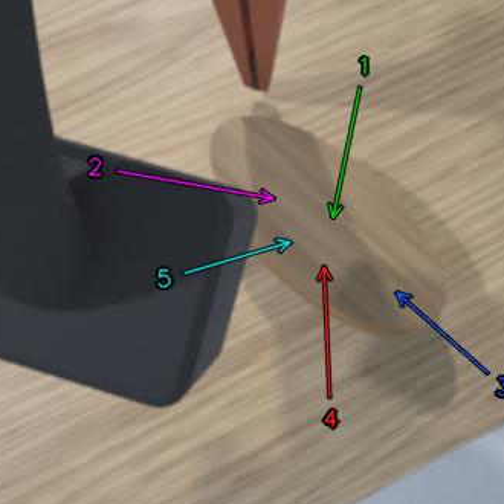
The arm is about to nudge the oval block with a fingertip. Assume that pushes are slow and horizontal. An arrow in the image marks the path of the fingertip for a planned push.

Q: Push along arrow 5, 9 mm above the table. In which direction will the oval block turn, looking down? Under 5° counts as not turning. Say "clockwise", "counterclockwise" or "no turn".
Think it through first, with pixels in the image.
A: The push goes from (184, 273) to (289, 242).
In the image, it goes mostly right.
The center of mass is at (323, 228).
The push's line passes through the center of mass.
Pushing right, through the center of mass, slides it with almost no turn.
Answer: no turn
